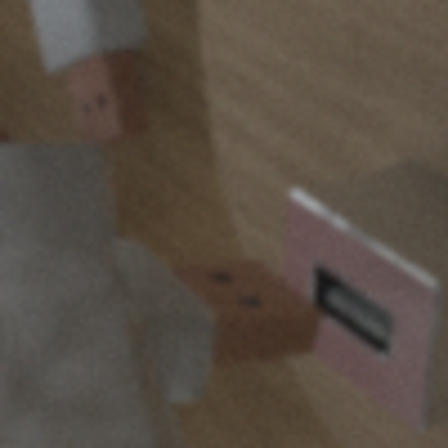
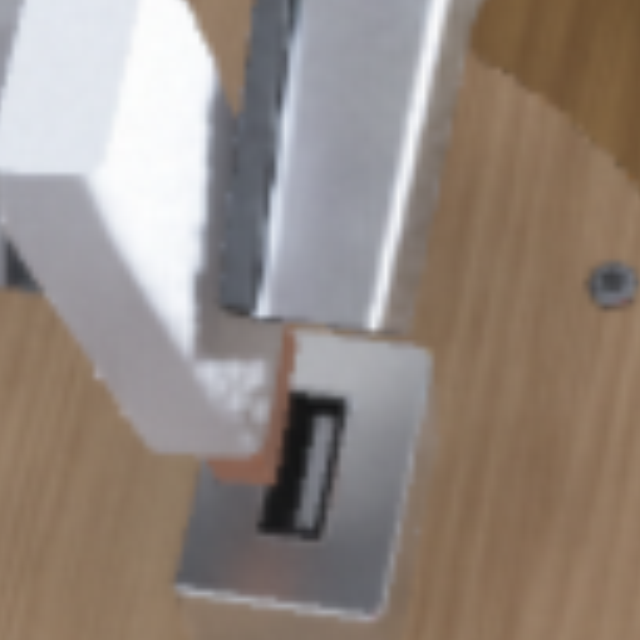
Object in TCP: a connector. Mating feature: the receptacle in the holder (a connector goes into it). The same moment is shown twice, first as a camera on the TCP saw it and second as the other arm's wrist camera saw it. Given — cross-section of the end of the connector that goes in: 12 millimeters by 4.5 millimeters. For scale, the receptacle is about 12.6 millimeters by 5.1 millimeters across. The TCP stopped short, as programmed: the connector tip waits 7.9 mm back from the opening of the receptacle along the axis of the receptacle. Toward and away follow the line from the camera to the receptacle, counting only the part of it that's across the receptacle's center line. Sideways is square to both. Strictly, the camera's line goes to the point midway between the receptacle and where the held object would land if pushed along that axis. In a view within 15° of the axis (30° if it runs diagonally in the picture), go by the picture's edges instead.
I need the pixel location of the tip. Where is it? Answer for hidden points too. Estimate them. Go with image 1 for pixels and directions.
[286, 305]

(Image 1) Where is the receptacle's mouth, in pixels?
[351, 309]

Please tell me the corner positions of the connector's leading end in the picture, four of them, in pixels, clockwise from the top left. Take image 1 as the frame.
[258, 257], [323, 311], [315, 354], [251, 299]

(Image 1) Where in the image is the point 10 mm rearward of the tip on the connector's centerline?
[189, 315]

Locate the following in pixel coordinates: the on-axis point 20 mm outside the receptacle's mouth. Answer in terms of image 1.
[168, 362]

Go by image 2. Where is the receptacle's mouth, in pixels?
[303, 465]

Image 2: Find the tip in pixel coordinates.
[258, 411]

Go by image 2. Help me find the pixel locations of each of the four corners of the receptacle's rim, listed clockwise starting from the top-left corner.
[287, 390], [350, 399], [321, 541], [256, 532]

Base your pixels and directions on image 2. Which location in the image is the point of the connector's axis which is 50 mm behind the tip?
[76, 82]

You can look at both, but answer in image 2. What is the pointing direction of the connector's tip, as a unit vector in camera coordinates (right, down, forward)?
[0.20, 0.44, 0.87]

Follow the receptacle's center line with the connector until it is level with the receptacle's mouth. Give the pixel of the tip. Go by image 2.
[267, 456]

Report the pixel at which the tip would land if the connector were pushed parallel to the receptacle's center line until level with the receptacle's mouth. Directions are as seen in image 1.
[355, 284]

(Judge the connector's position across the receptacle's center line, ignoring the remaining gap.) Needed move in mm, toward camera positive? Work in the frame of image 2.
1.3 mm

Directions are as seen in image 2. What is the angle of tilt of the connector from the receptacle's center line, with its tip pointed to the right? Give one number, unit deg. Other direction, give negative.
8

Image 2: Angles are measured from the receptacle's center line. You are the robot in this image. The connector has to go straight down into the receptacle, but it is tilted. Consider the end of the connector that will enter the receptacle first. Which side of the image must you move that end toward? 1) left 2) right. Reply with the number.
1

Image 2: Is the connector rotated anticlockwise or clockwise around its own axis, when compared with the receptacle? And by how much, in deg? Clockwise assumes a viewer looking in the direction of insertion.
Anticlockwise, 1°

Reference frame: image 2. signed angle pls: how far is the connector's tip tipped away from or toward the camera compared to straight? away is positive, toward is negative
+2°
